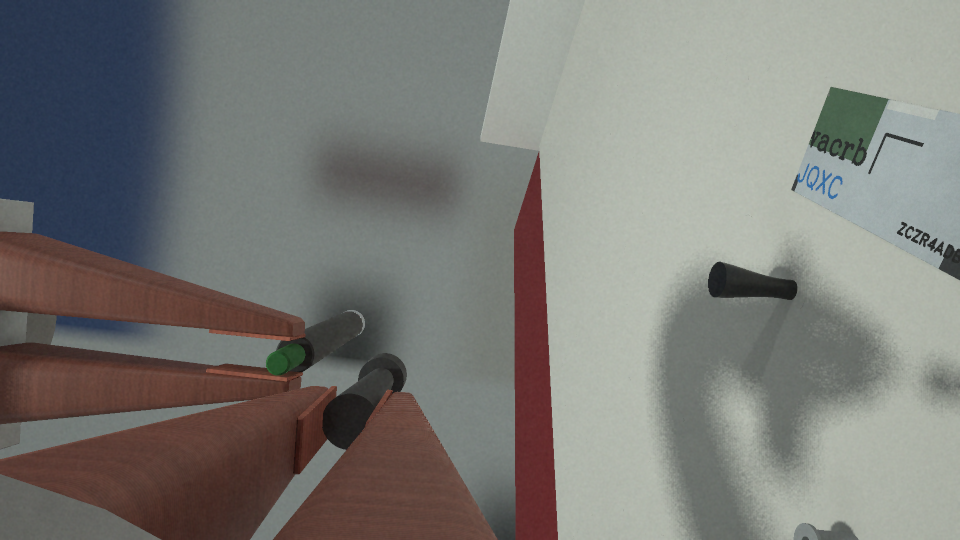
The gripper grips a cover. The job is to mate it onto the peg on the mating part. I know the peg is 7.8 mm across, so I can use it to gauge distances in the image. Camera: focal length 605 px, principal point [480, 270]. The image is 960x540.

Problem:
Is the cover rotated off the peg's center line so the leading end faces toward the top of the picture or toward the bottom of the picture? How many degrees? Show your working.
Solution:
Leading end at [385, 374]
50 mm back along its center line: [354, 416]
If it were straight, that would be at [354, 416]
The difference has a component of 0.0 px toward the bottom of the picture
At about 4.3 px/mm, that's 0.0 / 4.3 = 0.0 mm
Its back end leans asin(0.0 / 50) = 0° that way
So: 0°
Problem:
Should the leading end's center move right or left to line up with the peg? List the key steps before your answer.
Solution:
Leading end at [385, 374], peg at [277, 363]
Gap along the axis ≈ 1.9 mm
Pushed straight on, it lands at [386, 373]
Its miss has a component of 108.6 px right
Scale that way ≈ 3.17 px/mm
Offset = 108.6 / 3.17 = 34.3 mm
So: left
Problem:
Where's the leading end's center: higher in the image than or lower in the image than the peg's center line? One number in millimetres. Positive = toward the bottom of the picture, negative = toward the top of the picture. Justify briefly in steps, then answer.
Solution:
Leading end at [385, 374], peg at [277, 363]
Gap along the axis ≈ 1.9 mm
Pushed straight on, it lands at [386, 373]
Its miss has a component of 10.0 px toward the bottom of the picture
Scale that way ≈ 3.15 px/mm
Offset = 10.0 / 3.15 = 3.2 mm
So: 3.2
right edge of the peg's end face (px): [287, 363]
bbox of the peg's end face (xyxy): [267, 353, 287, 373]
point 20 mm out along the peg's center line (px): [254, 376]
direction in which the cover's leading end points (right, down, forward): [-0.01, -0.02, 1.00]
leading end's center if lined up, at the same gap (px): [275, 364]
